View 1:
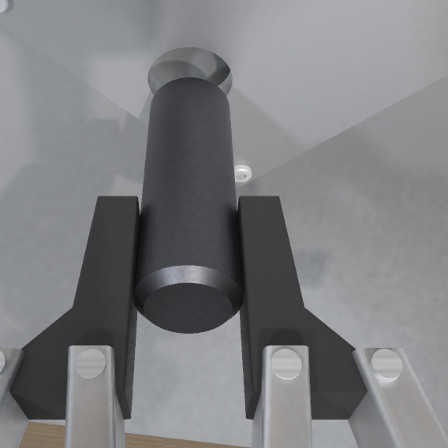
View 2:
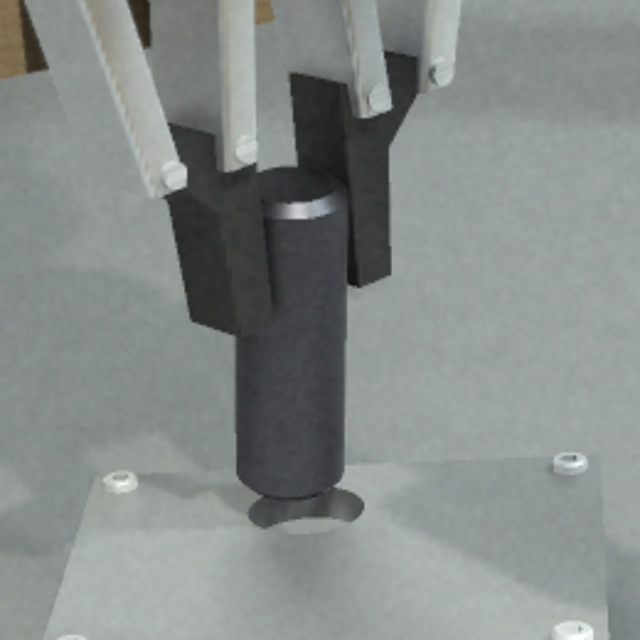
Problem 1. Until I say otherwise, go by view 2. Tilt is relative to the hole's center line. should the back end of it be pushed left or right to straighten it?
left
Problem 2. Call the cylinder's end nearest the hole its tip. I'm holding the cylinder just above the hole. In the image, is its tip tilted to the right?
No
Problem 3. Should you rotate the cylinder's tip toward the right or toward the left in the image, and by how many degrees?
Toward the right, 4°
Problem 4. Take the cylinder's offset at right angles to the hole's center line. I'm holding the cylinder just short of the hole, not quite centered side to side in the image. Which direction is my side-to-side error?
Leftward.
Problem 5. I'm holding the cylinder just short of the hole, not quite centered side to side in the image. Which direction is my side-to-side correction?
Rightward.
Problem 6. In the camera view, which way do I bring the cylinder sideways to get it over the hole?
To the right
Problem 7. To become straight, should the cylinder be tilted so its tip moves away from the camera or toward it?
It should be tilted so its tip moves toward the camera.
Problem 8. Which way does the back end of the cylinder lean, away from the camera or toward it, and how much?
Toward the camera, 7 degrees.
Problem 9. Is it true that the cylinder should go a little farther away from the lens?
No
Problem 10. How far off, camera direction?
3 mm too far from the camera.
